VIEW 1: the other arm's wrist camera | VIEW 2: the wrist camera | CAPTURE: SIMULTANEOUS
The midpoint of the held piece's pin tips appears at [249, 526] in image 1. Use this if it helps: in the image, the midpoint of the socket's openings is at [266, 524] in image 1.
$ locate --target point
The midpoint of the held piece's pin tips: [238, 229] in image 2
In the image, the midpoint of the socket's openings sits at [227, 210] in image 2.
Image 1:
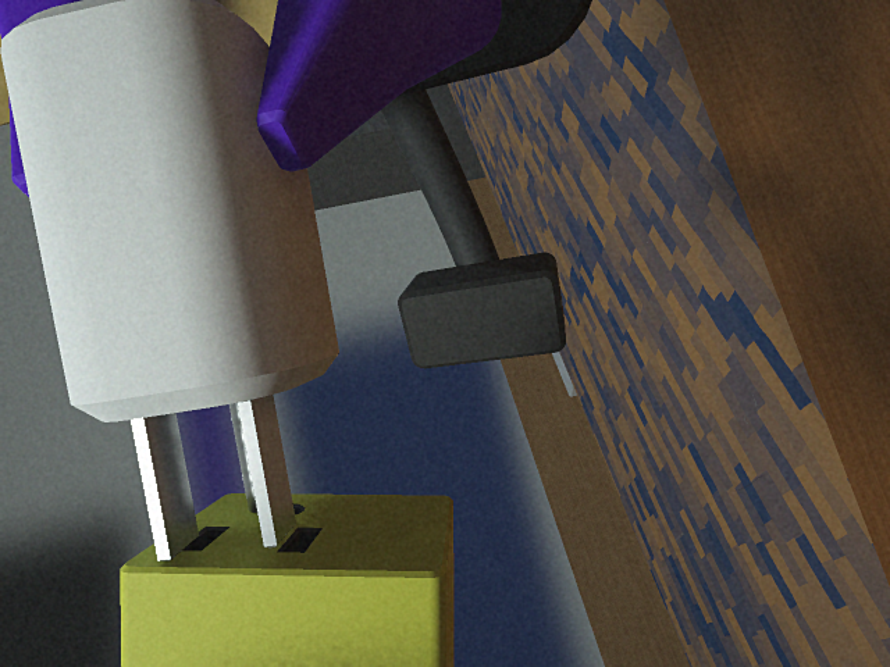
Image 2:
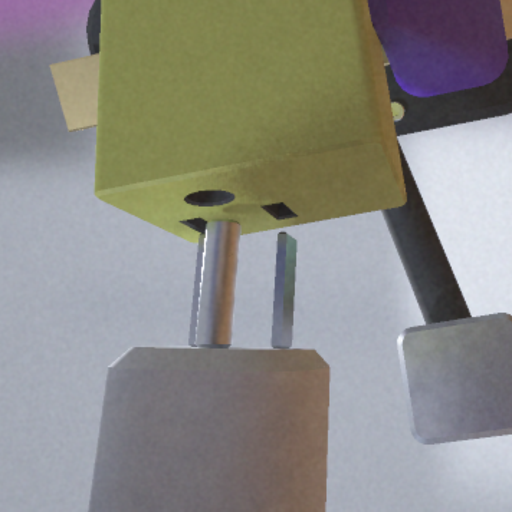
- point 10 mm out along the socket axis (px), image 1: [266, 451]
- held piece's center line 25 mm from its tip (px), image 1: [213, 334]
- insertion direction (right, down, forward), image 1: [0.00, 1.00, 0.01]
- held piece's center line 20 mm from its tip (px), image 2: [227, 367]
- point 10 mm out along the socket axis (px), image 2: [230, 278]
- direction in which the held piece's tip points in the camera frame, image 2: [0.02, -0.96, 0.29]
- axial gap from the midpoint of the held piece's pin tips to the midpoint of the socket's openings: 2 mm
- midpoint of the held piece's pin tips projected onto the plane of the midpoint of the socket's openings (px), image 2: [237, 219]
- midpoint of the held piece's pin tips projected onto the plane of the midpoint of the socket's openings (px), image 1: [249, 538]
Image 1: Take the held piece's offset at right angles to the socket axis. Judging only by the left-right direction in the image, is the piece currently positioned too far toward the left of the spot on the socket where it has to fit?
Yes
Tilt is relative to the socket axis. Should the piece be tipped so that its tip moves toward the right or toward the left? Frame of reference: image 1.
Its tip should move toward the left.
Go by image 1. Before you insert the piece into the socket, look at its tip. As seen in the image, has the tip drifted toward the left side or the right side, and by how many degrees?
The right side, 9 degrees
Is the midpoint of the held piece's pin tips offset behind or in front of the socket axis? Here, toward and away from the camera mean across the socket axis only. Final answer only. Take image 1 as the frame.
in front
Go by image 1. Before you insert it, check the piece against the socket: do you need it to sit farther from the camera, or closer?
Farther
